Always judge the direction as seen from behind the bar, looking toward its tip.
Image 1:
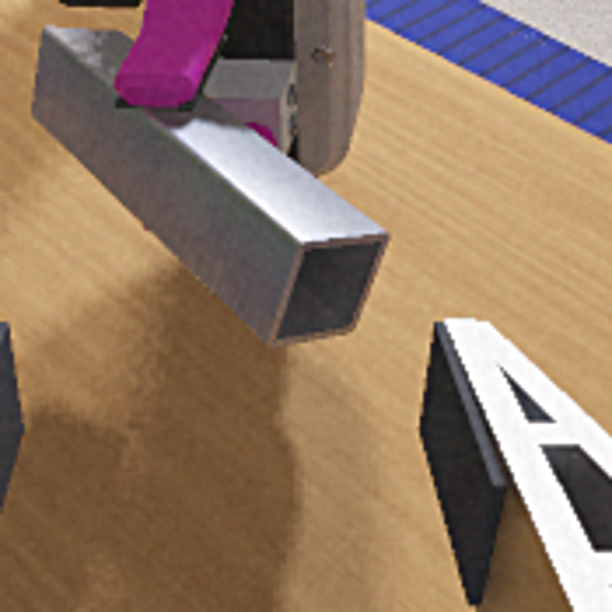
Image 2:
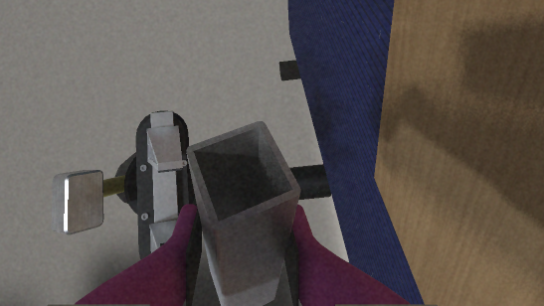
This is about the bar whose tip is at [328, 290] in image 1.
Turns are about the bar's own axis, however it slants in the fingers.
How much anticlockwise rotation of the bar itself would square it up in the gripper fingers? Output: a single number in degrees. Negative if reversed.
-23
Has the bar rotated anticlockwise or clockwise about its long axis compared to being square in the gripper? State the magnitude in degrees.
Anticlockwise, 23°
